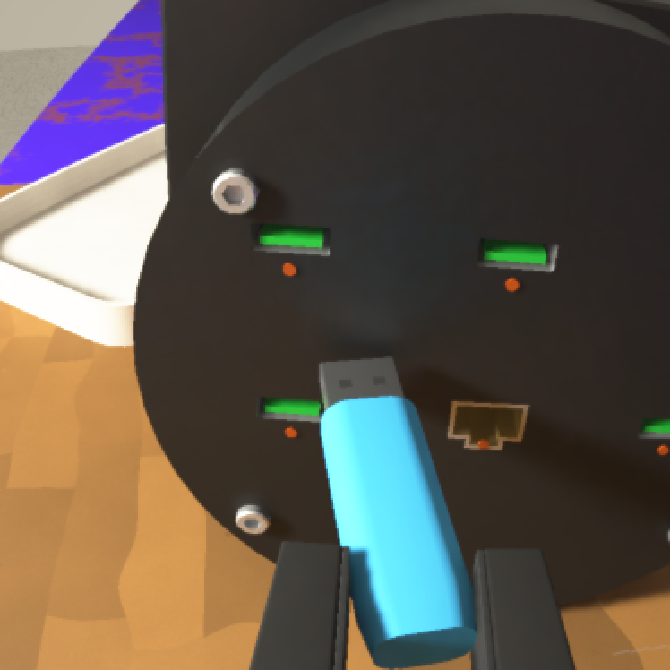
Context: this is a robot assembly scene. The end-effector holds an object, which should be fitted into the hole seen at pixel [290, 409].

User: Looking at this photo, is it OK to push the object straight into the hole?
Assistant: Not yet. Tilt the object's rear end 12° to the left and 3° toward the viewer, pivoting on its tip. Move the object 10.0 mm to the left and 13.2 mm away from the viewer. Then guide it straight in.

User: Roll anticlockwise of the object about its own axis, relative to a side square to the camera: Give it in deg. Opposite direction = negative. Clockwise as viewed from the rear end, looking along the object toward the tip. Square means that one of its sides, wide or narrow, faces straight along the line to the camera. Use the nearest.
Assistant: -11

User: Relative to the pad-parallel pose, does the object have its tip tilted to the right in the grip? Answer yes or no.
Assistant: No

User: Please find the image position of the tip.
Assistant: (356, 369)

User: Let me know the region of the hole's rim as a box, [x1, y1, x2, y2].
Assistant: [256, 396, 325, 422]

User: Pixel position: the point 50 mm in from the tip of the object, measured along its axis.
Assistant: (422, 640)

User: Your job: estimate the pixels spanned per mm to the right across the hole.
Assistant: 5.7

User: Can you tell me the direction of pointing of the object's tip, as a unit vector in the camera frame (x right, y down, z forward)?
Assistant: [-0.22, -0.58, 0.78]

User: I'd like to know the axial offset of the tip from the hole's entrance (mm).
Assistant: 3.3 mm

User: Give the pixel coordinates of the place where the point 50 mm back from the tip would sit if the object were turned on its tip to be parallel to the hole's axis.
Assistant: (335, 628)

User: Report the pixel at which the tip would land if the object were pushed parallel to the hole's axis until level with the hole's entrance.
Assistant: (357, 357)
